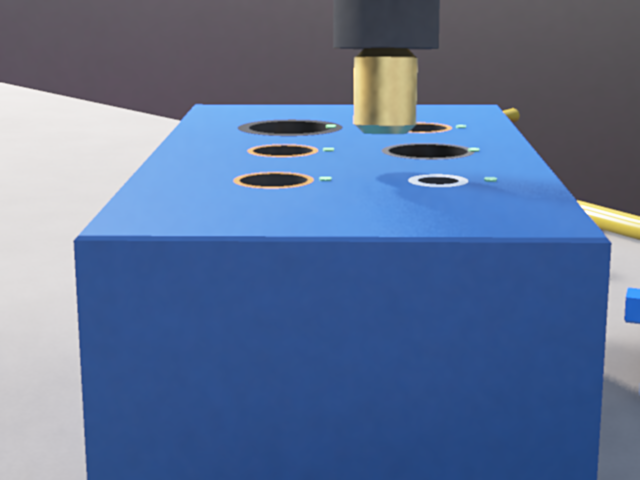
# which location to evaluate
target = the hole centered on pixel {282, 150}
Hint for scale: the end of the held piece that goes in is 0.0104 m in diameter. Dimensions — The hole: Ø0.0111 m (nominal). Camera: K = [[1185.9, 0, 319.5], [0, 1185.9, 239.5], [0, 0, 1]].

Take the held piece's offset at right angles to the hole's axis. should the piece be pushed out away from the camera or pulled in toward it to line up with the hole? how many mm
pushed out away from the camera, 18.1 mm
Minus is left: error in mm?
17.7 mm
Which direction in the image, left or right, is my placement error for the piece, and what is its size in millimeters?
Right, 17.7 mm
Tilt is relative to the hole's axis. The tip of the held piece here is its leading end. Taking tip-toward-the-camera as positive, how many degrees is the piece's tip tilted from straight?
7.0 degrees
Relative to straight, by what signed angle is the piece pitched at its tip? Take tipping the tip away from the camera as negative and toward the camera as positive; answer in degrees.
+7.0°
